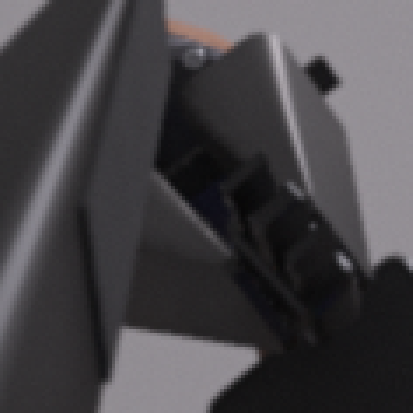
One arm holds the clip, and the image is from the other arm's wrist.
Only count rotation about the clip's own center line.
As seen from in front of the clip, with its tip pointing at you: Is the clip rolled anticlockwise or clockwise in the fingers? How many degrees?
4° anticlockwise
